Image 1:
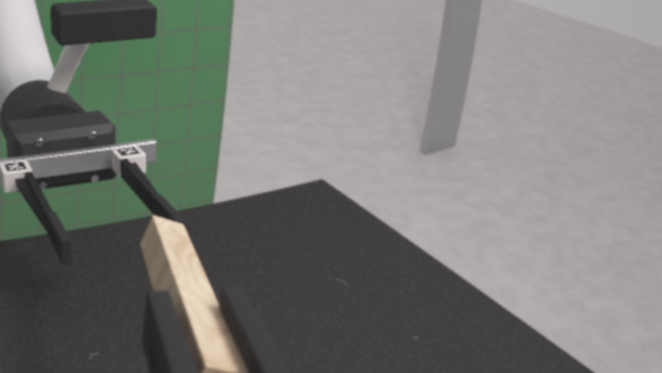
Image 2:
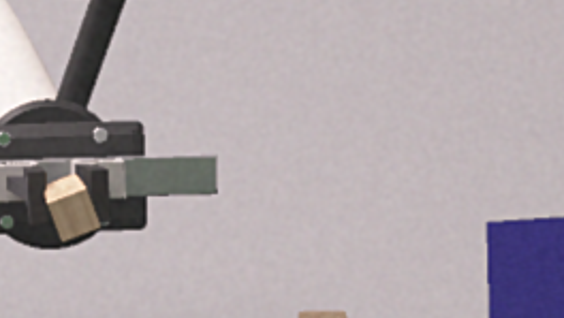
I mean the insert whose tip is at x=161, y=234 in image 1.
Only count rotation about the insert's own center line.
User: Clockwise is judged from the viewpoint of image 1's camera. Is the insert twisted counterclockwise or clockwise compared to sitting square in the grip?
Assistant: Clockwise

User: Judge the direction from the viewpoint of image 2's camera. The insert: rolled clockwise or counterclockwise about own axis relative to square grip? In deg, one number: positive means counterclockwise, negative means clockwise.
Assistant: 19.1
